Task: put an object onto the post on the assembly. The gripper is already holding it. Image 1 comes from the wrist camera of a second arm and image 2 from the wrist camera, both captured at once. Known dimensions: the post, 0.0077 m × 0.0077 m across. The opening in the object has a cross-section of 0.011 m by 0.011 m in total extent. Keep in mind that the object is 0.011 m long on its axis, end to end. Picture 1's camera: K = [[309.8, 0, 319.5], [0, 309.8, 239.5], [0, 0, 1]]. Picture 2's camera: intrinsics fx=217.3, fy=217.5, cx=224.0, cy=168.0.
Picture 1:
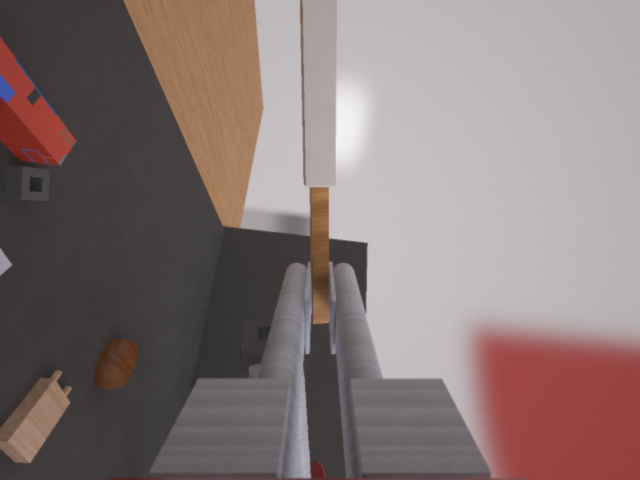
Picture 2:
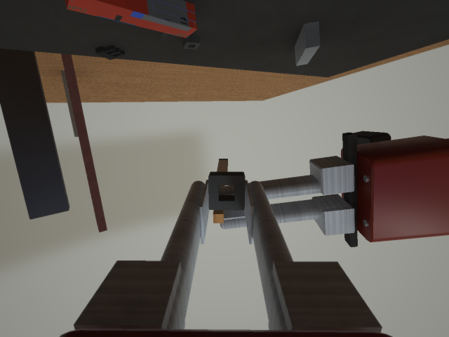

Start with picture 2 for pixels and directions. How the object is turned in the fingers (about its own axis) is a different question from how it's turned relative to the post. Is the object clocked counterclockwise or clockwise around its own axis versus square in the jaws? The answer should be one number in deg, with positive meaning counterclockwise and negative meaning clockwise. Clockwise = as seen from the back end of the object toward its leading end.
0.0

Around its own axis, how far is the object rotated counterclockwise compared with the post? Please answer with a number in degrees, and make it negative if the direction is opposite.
-1.5

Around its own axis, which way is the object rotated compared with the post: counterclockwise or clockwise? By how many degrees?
1.5° clockwise

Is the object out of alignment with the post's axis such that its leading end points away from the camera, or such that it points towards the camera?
away

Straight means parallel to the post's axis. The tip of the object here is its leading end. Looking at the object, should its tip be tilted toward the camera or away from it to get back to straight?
toward

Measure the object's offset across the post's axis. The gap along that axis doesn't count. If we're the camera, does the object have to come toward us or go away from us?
away from us

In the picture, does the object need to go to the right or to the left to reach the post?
It needs to go to the left.

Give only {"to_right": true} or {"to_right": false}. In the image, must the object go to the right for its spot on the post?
{"to_right": false}

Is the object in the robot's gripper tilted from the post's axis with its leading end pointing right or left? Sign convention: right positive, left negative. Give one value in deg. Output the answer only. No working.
0.8

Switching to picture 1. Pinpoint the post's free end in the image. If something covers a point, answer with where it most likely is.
x=320, y=319

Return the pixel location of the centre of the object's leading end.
x=269, y=332

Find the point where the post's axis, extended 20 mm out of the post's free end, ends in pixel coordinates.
x=320, y=355

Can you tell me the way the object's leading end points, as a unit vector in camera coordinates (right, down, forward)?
[0.04, -0.97, -0.24]

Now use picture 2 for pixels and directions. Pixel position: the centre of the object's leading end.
x=226, y=188

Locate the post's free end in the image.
x=218, y=218

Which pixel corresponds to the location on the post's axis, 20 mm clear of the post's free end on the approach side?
x=216, y=233

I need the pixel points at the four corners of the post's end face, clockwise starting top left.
x=212, y=214, x=223, y=213, x=223, y=223, x=213, y=223

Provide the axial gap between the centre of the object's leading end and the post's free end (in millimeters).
0.8

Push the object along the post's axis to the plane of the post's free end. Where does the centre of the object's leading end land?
x=227, y=187

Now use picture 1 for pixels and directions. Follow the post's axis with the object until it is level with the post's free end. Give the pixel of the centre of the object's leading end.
x=269, y=330
